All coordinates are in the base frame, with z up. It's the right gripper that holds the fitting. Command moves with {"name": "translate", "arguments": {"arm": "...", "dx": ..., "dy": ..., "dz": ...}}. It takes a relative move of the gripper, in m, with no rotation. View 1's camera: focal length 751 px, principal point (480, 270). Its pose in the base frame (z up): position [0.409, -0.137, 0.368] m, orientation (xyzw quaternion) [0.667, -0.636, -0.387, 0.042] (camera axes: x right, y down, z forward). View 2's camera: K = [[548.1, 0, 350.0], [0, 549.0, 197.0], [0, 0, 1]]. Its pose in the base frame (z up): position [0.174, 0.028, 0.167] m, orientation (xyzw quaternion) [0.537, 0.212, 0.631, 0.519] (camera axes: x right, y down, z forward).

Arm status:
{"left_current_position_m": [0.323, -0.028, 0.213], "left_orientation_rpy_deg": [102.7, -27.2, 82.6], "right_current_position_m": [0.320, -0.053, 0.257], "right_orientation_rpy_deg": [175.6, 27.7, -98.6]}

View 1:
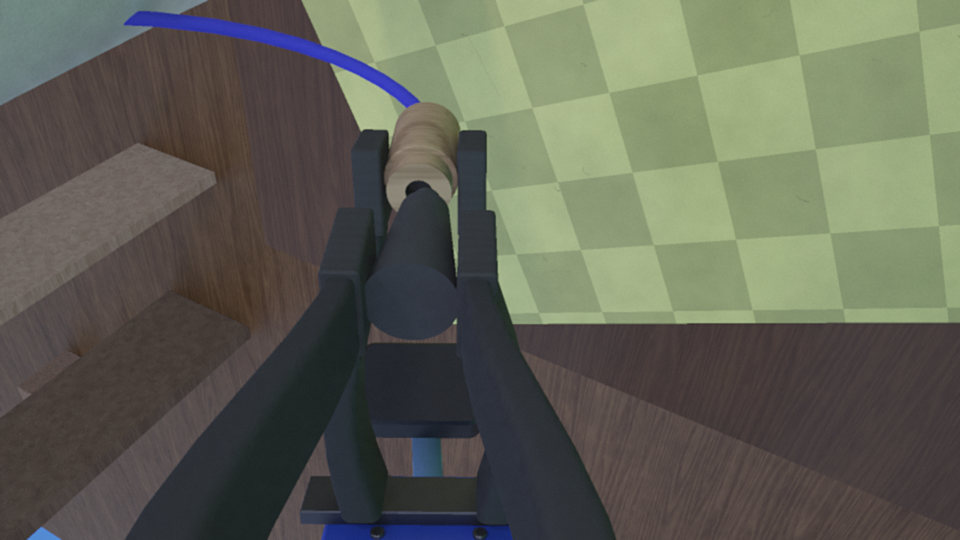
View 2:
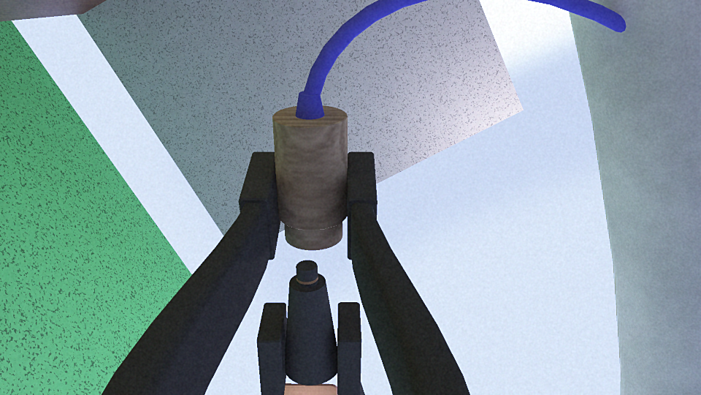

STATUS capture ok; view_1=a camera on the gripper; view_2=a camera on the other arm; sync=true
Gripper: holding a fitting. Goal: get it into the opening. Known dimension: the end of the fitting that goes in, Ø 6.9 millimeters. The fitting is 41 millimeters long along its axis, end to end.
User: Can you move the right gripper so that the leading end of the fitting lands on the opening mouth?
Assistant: {"name": "translate", "arguments": {"arm": "right", "dx": -0.006, "dy": 0.010, "dz": -0.011}}

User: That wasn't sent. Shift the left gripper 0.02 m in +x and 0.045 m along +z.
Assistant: {"name": "translate", "arguments": {"arm": "left", "dx": 0.020, "dy": 0.000, "dz": 0.045}}
